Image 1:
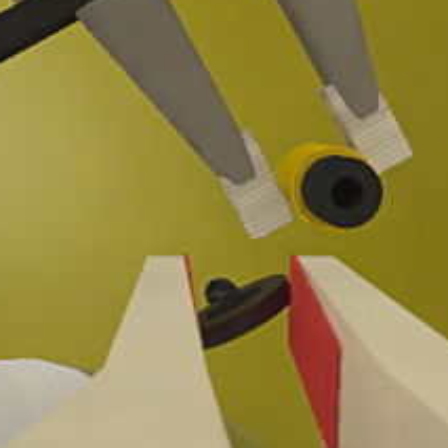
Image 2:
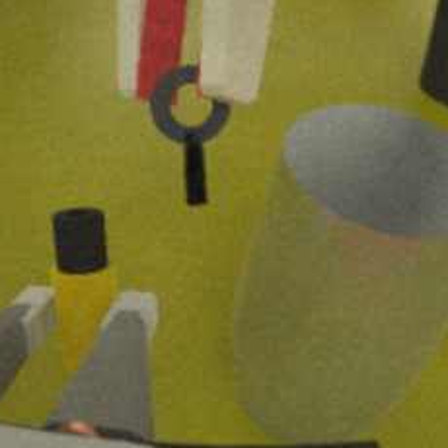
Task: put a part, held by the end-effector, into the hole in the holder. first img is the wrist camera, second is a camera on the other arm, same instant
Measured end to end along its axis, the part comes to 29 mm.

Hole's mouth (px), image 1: (347, 193)
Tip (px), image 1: (220, 292)
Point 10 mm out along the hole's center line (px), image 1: (358, 197)
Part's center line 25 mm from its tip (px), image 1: (242, 316)
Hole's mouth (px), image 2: (77, 212)
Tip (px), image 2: (197, 204)
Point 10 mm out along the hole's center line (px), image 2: (74, 165)
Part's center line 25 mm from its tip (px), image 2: (189, 84)
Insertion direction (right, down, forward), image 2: [-0.01, 0.97, 0.23]
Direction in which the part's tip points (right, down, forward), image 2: [0.05, 0.97, 0.22]
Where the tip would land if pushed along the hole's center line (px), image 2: (197, 209)
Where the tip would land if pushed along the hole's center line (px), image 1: (219, 291)

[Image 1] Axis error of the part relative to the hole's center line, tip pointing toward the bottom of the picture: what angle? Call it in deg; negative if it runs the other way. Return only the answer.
1

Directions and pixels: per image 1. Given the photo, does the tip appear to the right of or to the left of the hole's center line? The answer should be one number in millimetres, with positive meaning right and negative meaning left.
-20.0

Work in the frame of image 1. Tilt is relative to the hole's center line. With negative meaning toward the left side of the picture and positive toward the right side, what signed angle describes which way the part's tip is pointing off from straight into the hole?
-3°

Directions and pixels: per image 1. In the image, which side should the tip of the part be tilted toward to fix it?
Right

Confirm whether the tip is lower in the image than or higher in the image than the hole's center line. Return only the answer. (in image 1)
Lower

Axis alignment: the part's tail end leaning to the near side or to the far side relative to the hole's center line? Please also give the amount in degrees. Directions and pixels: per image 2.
Far side, 1°

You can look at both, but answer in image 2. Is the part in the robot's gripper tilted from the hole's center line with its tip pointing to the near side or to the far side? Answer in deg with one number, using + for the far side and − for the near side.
-1
